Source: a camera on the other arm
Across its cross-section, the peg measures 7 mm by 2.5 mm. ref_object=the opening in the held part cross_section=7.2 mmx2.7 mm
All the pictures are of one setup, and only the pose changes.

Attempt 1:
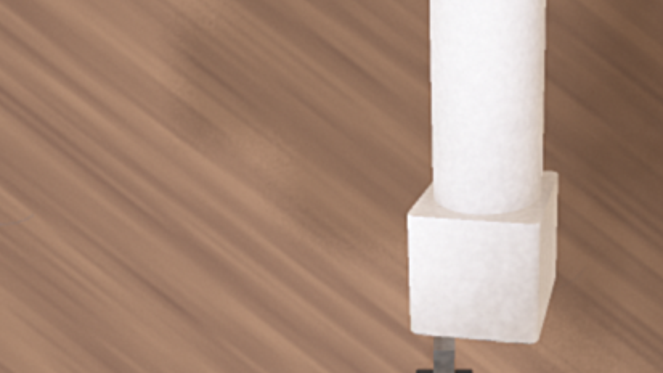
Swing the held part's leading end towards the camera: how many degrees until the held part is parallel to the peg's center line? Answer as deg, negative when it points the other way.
-2
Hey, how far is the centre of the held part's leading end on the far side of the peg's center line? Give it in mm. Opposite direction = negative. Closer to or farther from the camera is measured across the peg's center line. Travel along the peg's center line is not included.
0
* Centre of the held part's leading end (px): (487, 303)

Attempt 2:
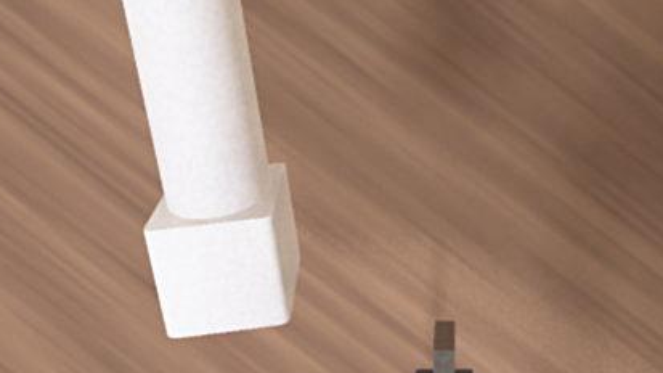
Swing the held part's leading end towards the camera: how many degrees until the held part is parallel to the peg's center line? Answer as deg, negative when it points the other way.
1
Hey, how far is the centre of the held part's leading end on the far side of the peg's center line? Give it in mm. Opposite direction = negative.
12
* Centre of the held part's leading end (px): (239, 294)
